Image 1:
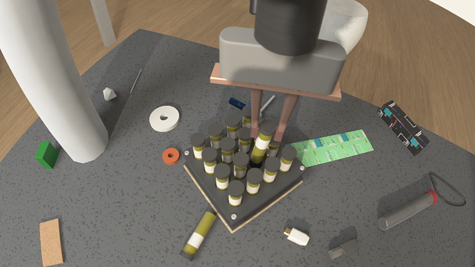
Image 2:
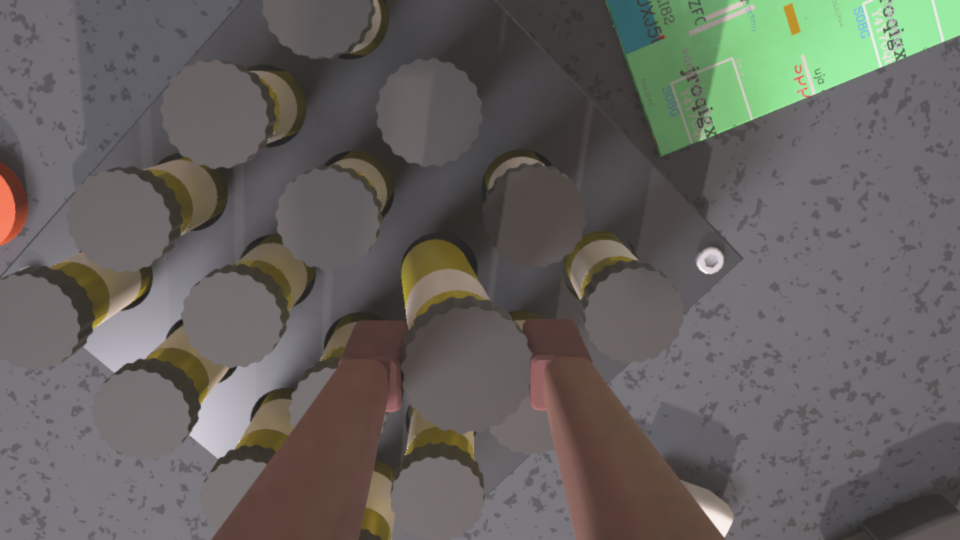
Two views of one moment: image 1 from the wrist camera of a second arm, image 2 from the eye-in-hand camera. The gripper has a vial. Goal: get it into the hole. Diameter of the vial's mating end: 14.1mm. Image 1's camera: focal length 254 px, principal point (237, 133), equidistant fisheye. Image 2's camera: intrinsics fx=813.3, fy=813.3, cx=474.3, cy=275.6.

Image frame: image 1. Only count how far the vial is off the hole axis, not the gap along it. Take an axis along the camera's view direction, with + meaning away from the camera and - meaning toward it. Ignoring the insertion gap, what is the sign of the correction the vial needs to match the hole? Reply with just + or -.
-

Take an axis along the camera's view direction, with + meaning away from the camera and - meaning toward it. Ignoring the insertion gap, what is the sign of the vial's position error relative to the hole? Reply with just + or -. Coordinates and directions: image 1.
+

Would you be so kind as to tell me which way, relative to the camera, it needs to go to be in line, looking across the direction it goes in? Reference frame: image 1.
Toward the camera

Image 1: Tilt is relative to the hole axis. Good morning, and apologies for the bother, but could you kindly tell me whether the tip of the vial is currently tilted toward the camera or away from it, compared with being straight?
Toward

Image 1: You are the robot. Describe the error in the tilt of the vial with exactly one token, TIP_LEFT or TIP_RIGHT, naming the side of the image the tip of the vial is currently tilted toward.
TIP_LEFT

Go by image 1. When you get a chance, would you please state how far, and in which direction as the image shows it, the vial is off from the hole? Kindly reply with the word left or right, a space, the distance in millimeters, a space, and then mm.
left 0.7 mm

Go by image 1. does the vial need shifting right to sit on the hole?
yes

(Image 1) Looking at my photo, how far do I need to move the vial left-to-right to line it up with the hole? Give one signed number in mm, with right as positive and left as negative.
+0.7 mm
